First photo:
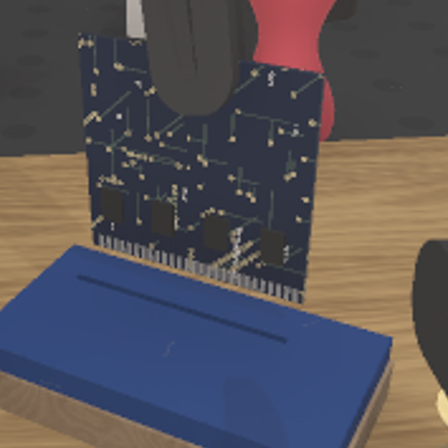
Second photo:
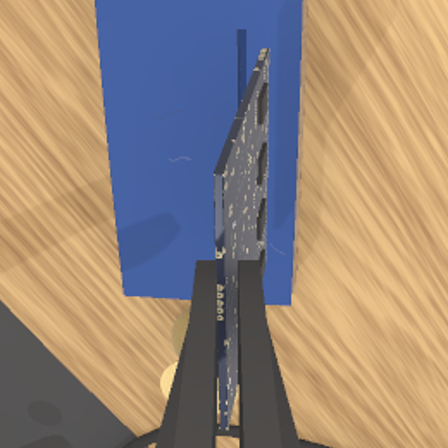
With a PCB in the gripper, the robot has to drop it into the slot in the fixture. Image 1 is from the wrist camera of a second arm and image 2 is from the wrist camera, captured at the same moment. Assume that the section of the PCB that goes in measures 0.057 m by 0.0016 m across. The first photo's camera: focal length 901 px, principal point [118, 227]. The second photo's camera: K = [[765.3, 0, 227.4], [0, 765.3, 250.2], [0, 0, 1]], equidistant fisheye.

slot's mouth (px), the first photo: [176, 307]
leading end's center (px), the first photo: [193, 271]
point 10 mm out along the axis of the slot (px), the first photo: [177, 273]
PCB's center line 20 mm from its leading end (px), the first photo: [193, 203]
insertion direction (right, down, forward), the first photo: [0.01, 0.86, 0.51]
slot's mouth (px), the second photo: [242, 141]
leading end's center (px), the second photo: [264, 162]
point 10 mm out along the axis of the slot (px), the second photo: [238, 160]
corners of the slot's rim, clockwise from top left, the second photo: [237, 30], [246, 30], [246, 239], [238, 238]
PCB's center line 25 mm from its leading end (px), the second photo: [249, 218]
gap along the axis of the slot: 8 mm
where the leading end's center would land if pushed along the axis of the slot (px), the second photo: [266, 148]
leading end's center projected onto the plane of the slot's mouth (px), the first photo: [192, 296]
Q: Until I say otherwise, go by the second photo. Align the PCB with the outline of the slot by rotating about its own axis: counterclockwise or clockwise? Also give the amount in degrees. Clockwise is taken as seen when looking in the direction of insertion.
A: 0.0 degrees
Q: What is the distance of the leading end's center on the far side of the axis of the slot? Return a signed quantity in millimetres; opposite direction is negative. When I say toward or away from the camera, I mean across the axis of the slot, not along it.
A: 1
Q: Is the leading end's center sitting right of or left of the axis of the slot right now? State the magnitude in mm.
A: 6 mm right
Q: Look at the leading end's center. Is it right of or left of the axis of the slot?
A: right
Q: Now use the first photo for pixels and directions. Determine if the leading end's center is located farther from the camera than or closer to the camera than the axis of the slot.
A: farther
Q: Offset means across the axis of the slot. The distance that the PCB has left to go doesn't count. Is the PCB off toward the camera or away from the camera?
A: away from the camera
